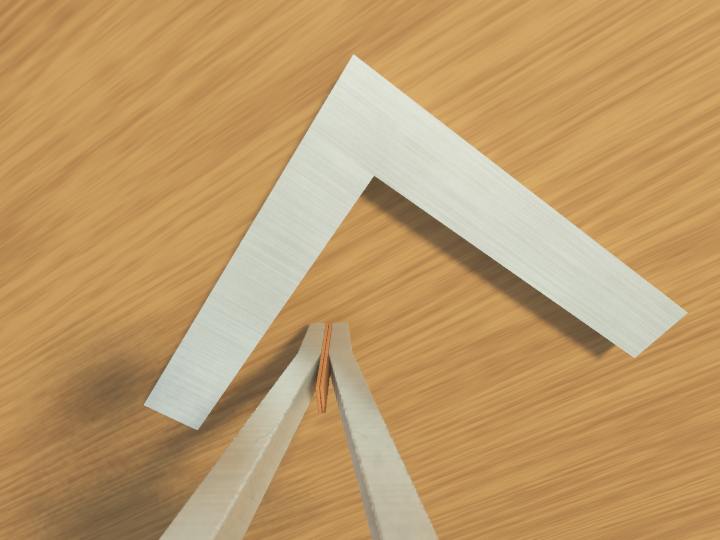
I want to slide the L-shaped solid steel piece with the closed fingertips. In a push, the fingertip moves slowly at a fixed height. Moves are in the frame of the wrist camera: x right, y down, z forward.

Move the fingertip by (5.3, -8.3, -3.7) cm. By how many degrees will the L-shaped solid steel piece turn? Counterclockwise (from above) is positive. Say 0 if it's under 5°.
0

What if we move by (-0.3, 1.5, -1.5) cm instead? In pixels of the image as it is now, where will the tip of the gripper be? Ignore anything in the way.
(316, 385)

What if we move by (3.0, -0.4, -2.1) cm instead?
(417, 332)

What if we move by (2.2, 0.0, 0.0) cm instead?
(387, 334)

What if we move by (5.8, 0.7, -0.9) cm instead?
(490, 358)
